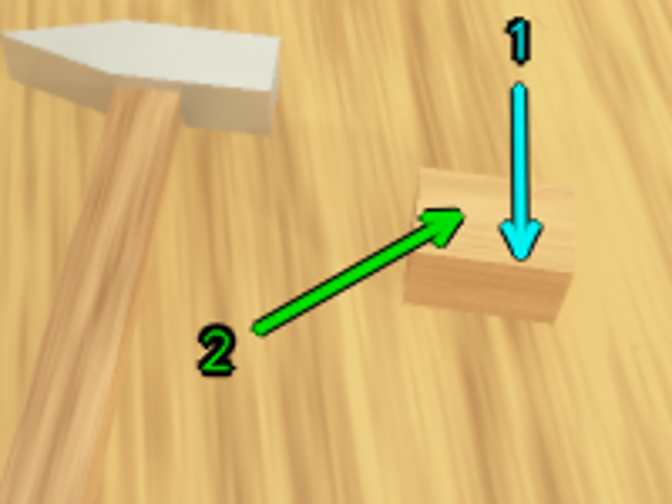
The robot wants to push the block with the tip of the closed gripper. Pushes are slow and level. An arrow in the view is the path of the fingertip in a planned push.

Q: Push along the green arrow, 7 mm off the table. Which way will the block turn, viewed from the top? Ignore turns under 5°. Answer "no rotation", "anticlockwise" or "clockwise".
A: clockwise
